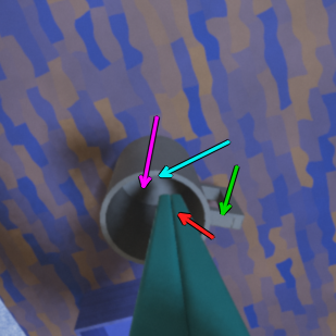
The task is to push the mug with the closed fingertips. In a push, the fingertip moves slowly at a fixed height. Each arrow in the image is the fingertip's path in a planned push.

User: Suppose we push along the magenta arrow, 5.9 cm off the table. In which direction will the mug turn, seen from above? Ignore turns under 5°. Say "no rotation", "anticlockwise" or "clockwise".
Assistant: anticlockwise
